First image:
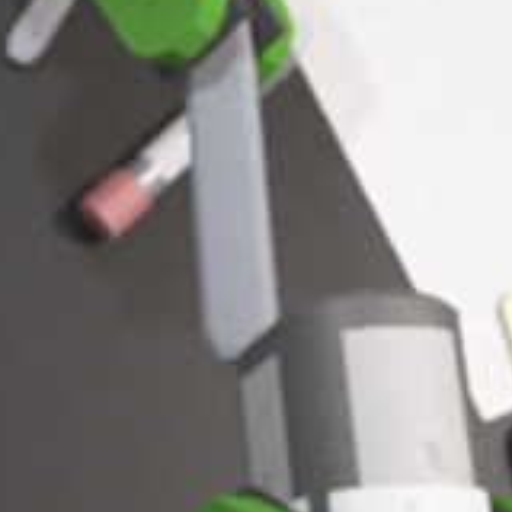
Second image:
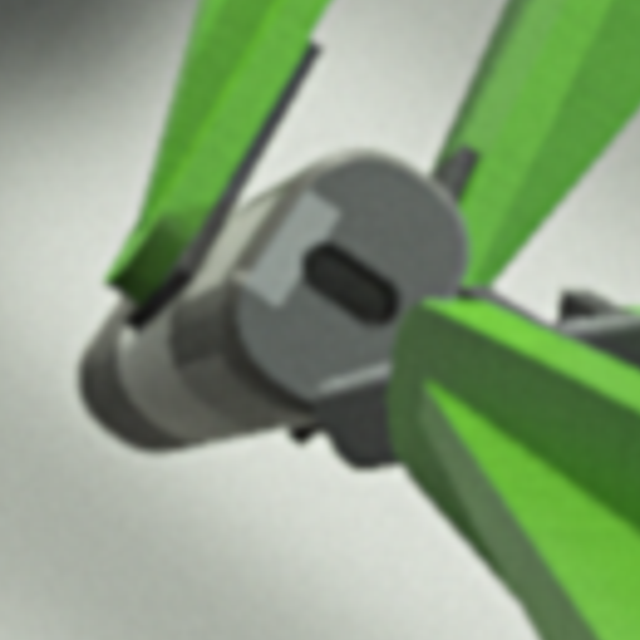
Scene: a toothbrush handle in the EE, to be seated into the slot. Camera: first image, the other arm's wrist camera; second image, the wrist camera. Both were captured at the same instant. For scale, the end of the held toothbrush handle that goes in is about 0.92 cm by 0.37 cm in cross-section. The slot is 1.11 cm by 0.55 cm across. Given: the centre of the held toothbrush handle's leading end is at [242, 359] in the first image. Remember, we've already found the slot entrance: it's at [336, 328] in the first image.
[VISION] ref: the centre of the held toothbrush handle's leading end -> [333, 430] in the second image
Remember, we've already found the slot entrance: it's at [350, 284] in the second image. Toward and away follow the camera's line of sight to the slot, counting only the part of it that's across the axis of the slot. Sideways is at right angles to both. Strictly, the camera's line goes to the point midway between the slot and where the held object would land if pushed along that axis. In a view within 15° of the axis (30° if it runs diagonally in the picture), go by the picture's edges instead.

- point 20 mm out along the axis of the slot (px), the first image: [318, 171]
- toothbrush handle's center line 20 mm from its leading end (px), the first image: [230, 213]
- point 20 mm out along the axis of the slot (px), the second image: [429, 253]
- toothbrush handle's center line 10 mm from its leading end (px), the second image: [369, 422]
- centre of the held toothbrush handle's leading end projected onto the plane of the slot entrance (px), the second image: [333, 430]
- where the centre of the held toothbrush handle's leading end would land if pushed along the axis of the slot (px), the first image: [242, 361]

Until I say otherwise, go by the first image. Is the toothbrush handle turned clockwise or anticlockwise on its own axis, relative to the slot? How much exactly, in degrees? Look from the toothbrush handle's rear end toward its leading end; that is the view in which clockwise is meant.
32.9 deg clockwise

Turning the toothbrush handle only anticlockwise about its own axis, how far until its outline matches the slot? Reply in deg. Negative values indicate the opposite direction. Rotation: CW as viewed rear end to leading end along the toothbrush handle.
32.9

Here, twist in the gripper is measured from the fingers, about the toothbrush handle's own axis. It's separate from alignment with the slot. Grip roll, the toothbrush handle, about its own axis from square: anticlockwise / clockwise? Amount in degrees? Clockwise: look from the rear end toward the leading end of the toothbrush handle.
22.7 deg anticlockwise

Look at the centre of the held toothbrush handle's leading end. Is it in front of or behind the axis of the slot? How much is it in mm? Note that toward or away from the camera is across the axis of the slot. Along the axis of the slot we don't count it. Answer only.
9.8 mm behind

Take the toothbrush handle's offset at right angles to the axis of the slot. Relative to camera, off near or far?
Far
